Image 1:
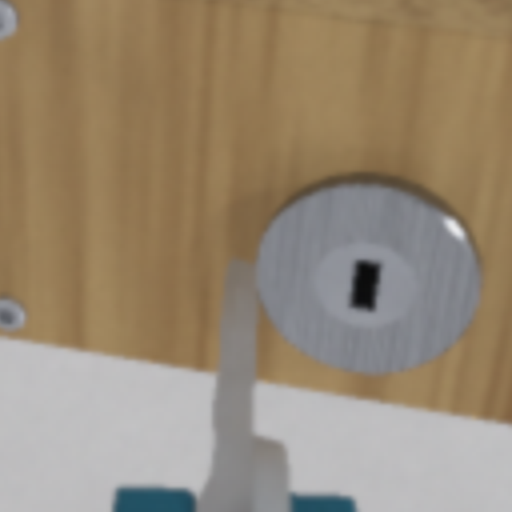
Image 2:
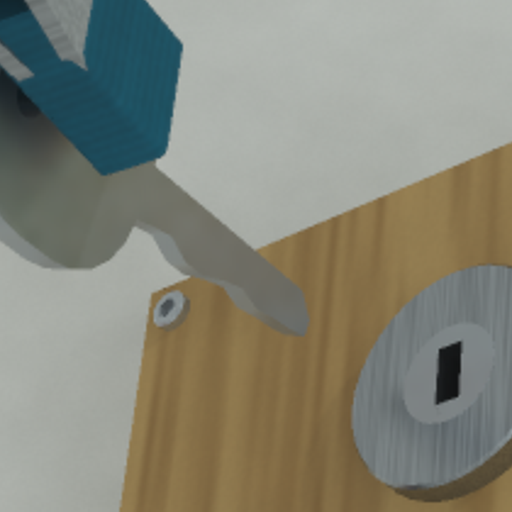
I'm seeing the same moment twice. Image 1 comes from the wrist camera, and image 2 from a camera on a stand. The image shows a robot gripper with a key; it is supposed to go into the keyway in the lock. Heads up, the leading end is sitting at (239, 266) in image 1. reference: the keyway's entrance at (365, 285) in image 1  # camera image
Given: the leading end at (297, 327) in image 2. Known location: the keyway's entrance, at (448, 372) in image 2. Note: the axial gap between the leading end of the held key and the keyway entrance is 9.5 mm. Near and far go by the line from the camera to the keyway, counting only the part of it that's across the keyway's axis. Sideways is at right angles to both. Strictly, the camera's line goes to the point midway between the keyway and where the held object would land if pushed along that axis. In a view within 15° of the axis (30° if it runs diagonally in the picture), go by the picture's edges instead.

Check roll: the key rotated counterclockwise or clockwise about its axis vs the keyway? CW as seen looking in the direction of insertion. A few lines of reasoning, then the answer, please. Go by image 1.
Across its leading end, its midline runs from (229, 263) to (249, 269)
Matched to the keyway, that would run from (228, 265) to (249, 267)
So it's rolled about 18° clockwise
Final answer: clockwise
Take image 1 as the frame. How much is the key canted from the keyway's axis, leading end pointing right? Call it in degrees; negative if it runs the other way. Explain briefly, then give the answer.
Leading end at (239, 266)
30 mm back along its center line: (230, 448)
If it were straight, that would be at (185, 418)
The difference has a component of 50.9 px right
At about 9.34 px/mm, that's 50.9 / 9.34 = 5.4 mm
Its rear end leans asin(5.4 / 30) = 10° that way, so its leading end points left
Final answer: -10
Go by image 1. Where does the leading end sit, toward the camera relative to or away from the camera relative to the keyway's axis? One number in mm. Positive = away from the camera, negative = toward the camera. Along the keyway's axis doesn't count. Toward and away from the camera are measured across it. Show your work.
Image 1: leading end at (239, 266), keyway at (365, 285)
Image 2: leading end at (297, 327), keyway at (448, 372)
Let g be the gap along the axis, d the offset away from image 1's camera, and s the offset to the right in image 1
s ≈ -15.7 mm
In image 1 it looks 1.0 mm out along the axis: 0.56 g + 0.83 d + 0.06 s = 1.0
In image 2 it looks 16.9 mm out along the axis: 0.76 g - 0.4 d - 0.51 s = 16.9
Solving: g = 9.5 mm, d = -4.1 mm
Final answer: -4.1
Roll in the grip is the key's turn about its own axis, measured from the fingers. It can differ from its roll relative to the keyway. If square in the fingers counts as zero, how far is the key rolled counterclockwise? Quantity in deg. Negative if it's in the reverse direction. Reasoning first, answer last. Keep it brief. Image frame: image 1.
Across its leading end, its midline runs from (229, 263) to (249, 269)
Square in the fingers, that would run from (228, 266) to (249, 266)
So it's rolled about 19° clockwise
Final answer: -19
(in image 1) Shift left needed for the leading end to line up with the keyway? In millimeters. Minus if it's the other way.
-15.7
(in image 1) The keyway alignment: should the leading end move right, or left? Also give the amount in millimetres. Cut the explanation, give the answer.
right, 15.7 mm
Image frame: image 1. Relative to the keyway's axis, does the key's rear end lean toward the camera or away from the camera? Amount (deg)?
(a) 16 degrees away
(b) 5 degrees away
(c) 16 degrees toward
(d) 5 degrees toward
b
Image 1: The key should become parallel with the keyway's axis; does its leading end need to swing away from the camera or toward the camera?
away
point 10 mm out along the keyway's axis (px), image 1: (354, 330)
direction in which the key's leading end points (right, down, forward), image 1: [0.07, -0.71, 0.70]
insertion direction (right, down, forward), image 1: [0.23, -0.61, 0.76]
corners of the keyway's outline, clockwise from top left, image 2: (438, 349), (462, 340), (459, 397), (435, 405)
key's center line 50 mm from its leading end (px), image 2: (39, 116)
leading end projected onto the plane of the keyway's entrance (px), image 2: (349, 366)
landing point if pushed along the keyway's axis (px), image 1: (253, 226)
